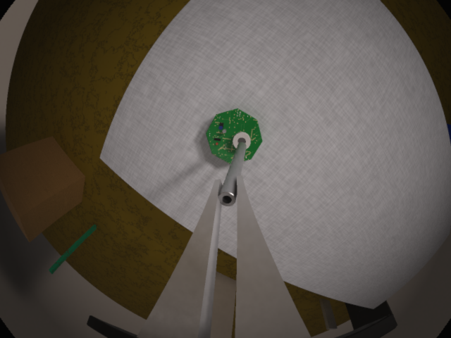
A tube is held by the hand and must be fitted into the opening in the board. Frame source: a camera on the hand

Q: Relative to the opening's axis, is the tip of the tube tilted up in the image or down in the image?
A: up
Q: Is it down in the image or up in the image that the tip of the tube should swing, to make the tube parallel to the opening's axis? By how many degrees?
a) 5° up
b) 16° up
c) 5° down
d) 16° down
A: c
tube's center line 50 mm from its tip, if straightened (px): (241, 156)
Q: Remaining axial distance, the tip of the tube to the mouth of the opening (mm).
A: Can't tell exactly when looking along the axis: roughly 10 to 35 mm. A side view would settle it.
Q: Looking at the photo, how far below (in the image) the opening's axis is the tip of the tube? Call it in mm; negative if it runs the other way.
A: 2.1
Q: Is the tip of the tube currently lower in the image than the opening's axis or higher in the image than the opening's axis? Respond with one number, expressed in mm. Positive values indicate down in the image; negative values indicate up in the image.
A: 2.1
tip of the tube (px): (241, 146)
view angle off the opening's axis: 10°
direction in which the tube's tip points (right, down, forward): [0.17, -0.41, 0.90]
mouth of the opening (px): (241, 141)
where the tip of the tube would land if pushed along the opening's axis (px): (242, 143)
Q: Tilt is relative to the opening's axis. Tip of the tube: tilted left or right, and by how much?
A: Right by 4°
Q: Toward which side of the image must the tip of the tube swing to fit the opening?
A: Left
